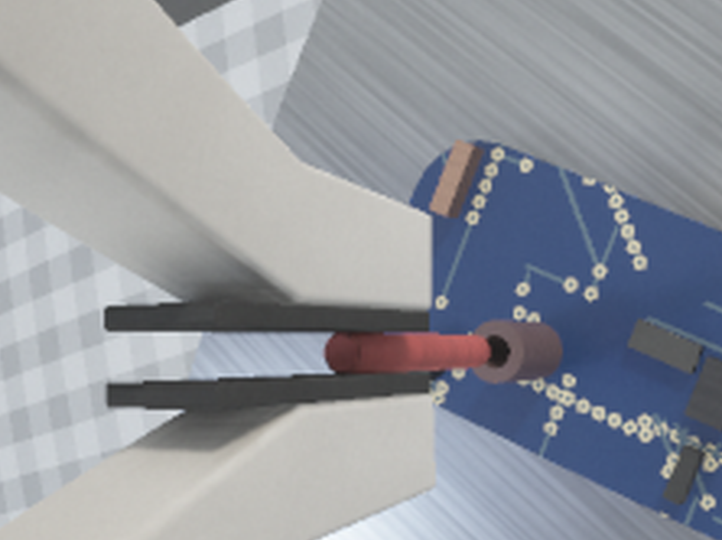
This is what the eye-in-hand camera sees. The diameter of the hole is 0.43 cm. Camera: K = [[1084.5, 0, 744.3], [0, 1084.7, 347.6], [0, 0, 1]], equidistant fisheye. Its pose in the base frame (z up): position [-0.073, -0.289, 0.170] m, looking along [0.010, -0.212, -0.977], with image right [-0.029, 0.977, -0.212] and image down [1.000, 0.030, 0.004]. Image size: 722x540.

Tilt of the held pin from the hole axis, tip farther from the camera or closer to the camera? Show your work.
If it were straight, the held pin would be seen about 26° from end-on
It's seen about 21° from end-on
Its rear end leans 26 - 21 = 5° closer to the camera, so its tip points farther from the camera
Final answer: farther

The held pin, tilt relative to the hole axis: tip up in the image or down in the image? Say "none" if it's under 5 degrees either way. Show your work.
Tip at (475, 351)
30 mm back along its center line: (365, 353)
If it were straight, that would be at (343, 353)
The difference has a component of 0.3 px up in the image
At about 10.16 px/mm, that's 0.3 / 10.16 = 0.0 mm
Its rear end leans asin(0.0 / 30) = 0° that way
Final answer: none

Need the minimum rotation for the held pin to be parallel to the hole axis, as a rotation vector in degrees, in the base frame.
[5, 0, 0]

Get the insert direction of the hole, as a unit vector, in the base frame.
[0.00, 0.00, -1.00]

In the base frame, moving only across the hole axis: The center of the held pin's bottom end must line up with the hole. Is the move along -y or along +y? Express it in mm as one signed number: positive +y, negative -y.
0.0
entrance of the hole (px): (494, 351)
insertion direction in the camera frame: [0.21, 0.00, 0.98]
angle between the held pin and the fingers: 5 degrees
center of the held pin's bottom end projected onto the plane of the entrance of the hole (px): (495, 351)
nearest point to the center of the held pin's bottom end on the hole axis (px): (475, 352)
